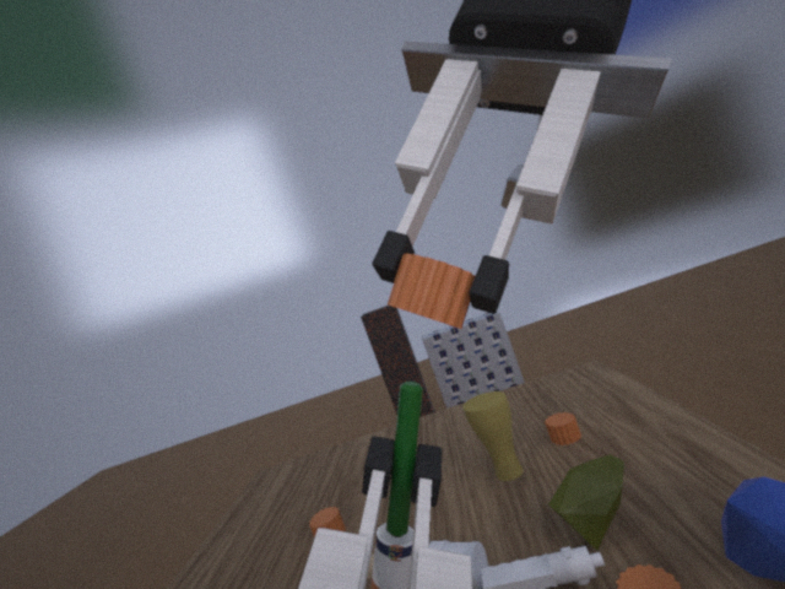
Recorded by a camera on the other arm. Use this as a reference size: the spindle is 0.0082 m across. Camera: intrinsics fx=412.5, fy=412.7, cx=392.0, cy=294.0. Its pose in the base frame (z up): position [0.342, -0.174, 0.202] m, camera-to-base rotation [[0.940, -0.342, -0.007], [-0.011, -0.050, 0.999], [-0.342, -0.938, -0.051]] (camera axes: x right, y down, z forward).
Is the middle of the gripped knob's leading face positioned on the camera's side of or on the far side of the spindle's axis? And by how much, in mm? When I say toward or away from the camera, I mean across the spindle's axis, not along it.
1.5 mm to the camera's side
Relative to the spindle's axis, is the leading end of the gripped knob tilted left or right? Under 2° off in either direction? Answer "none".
left
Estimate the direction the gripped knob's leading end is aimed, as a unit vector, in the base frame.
[-0.62, -0.08, -0.78]
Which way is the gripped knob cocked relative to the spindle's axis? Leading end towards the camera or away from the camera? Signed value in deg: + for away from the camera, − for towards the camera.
-5.4
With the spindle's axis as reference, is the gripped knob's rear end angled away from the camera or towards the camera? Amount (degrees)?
5.4° away
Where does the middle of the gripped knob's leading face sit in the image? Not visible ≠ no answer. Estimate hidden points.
(424, 316)
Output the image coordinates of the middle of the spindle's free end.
(411, 383)
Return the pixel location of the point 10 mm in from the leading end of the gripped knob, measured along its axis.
(432, 289)
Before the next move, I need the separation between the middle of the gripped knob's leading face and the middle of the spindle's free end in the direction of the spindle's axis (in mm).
24.6
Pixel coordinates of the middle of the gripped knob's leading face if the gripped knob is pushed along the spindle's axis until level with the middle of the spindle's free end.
(417, 385)
